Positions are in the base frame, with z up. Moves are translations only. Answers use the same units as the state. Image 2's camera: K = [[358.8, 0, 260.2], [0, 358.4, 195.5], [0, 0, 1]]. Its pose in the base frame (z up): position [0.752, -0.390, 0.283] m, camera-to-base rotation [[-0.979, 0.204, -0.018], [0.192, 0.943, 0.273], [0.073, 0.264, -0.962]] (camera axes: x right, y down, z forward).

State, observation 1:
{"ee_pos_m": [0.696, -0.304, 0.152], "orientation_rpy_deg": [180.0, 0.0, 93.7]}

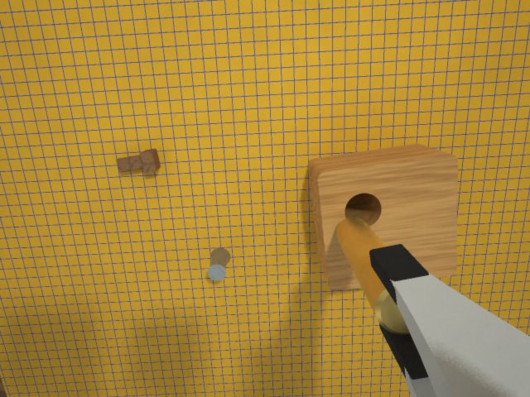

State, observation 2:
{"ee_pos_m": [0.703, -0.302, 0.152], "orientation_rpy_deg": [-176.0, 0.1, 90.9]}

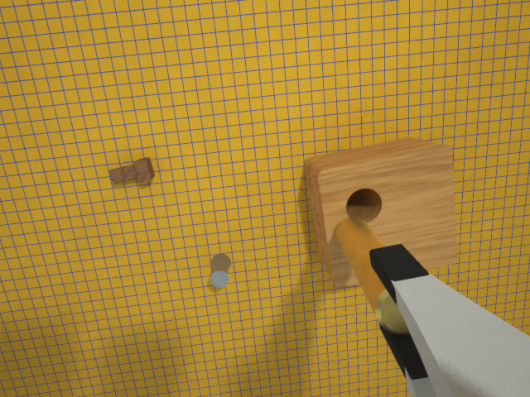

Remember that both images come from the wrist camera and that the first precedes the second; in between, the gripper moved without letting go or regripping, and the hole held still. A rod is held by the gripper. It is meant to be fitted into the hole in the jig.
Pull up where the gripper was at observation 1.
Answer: [0.696, -0.304, 0.152]
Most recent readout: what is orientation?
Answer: [-176.0, 0.1, 90.9]
